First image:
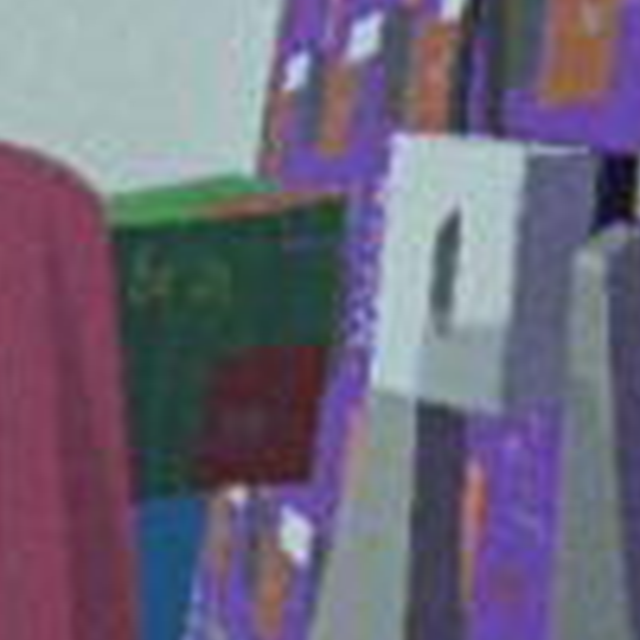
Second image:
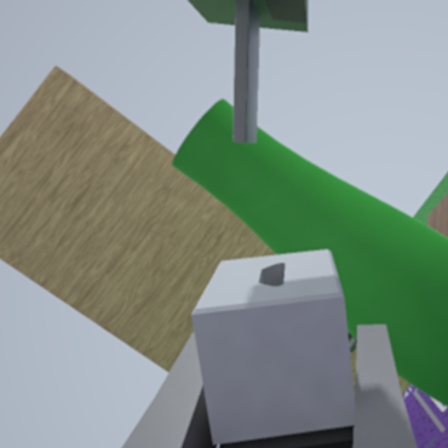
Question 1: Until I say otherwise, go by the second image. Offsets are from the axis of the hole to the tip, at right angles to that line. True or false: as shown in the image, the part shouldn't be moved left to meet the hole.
True

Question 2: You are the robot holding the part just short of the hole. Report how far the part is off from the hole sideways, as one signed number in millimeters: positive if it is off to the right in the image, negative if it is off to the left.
-1 mm

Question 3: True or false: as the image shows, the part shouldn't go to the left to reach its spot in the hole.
True

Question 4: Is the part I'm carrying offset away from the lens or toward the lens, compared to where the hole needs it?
It's offset toward the lens.

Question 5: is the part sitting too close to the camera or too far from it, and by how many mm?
too close to the camera, 3 mm

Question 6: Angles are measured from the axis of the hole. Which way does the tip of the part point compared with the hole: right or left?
Left

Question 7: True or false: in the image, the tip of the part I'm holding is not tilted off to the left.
False

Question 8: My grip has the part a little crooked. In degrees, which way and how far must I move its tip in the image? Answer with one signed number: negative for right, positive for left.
-9°
